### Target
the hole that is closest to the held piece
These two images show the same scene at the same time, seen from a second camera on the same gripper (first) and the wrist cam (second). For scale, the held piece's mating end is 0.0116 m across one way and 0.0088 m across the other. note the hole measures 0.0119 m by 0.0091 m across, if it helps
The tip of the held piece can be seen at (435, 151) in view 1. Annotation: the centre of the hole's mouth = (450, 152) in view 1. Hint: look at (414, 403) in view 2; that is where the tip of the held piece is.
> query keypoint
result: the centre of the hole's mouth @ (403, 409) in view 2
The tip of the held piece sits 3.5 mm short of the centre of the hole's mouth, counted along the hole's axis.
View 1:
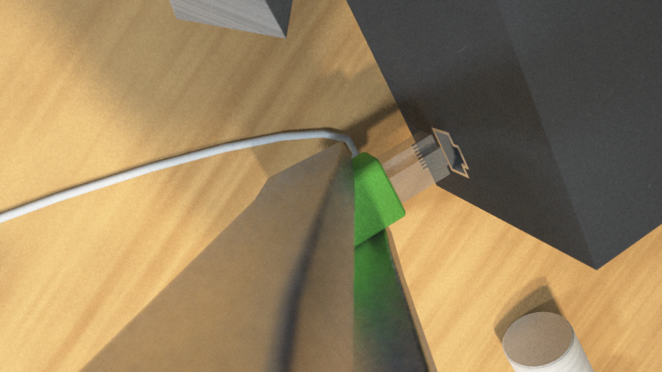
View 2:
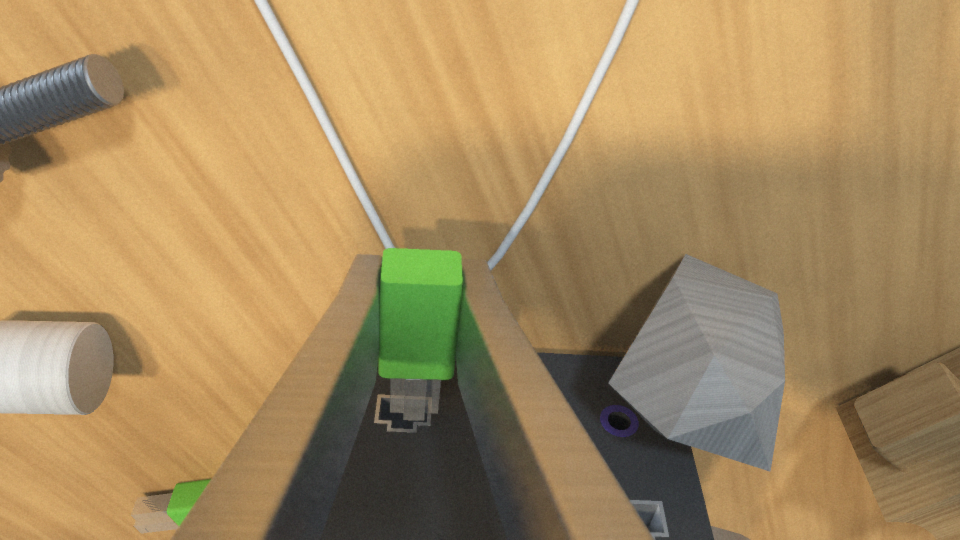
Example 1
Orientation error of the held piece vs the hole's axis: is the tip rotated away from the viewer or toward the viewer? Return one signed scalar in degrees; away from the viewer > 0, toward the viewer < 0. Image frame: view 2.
-2

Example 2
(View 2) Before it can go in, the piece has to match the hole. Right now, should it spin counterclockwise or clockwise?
clockwise

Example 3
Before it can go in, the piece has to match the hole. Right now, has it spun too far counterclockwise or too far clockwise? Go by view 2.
counterclockwise

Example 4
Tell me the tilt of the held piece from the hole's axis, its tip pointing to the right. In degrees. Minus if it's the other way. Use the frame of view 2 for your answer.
-1

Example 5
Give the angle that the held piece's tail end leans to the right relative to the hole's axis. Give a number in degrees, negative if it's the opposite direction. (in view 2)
1

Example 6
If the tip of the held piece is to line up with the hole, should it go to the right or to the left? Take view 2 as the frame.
left

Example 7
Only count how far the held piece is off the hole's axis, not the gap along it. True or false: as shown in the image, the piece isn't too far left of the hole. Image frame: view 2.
True
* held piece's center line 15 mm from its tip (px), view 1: (385, 182)
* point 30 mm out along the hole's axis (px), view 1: (352, 216)
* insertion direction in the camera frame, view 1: [0.84, -0.54, 0.11]
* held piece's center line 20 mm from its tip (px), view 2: (417, 346)
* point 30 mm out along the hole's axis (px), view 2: (404, 327)
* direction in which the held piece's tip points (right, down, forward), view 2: [-0.10, 0.76, 0.64]
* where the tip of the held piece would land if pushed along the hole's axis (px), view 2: (413, 411)
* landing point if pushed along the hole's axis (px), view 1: (447, 144)

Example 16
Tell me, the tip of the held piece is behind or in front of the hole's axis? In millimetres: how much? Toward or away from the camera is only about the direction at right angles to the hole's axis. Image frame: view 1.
1.5 mm in front
